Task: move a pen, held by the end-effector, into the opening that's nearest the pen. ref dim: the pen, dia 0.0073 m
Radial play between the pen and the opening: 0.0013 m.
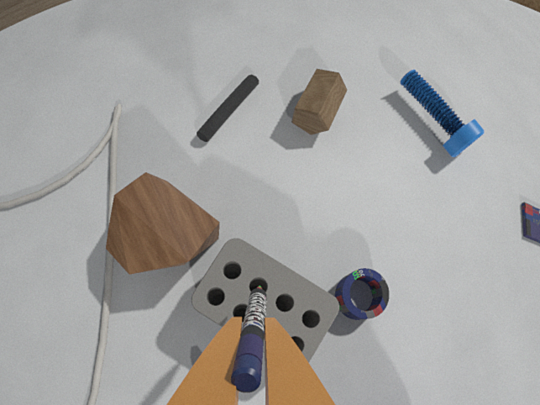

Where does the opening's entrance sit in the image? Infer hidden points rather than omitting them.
[258, 286]

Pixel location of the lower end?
[259, 286]

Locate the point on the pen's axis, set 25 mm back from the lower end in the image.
[257, 303]

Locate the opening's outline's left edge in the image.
[249, 286]

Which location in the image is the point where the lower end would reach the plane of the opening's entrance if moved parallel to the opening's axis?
[257, 292]

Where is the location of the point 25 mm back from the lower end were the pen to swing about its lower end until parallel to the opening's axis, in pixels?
[262, 278]

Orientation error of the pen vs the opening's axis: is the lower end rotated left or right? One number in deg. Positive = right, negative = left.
+5

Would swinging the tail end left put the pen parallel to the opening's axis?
no

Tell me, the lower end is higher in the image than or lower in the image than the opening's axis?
lower

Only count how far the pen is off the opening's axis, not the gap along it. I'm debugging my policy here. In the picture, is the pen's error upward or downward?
Downward

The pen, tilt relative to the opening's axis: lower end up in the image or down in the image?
up

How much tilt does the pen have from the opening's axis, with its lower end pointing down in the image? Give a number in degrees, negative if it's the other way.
-23
